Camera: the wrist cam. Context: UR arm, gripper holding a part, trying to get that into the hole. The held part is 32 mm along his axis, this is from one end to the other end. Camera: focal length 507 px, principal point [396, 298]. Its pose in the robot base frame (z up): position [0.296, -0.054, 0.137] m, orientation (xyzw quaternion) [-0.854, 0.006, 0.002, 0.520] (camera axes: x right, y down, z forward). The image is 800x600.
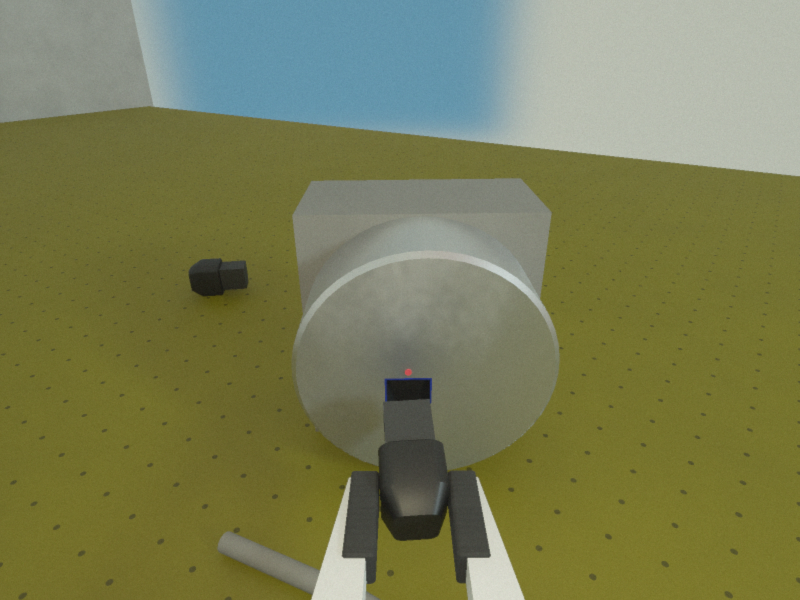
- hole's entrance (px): [408, 398]
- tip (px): [406, 415]
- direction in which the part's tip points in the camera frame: [-0.07, -0.66, 0.74]
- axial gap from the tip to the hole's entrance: 11.5 mm
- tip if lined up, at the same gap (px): [409, 424]
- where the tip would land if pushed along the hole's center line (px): [405, 389]

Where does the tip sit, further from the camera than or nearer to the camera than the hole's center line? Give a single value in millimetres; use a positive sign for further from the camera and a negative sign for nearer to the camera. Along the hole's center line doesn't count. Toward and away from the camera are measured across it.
-3.5

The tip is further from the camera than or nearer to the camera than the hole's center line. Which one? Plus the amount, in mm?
3.5 mm nearer

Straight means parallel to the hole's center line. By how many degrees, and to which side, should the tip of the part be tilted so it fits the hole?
3° to the right

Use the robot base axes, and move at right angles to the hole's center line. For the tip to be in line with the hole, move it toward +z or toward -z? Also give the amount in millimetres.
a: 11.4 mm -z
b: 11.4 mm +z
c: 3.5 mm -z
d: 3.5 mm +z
c

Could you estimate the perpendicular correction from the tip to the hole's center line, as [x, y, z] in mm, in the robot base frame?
[1.0, 0.0, -3.5]

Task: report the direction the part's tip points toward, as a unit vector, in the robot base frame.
[-0.06, 0.97, 0.25]

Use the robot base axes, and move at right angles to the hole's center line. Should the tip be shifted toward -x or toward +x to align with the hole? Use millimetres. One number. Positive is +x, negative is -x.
1.0

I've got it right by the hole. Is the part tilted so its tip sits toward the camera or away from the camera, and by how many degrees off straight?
Tip toward the camera, 15°
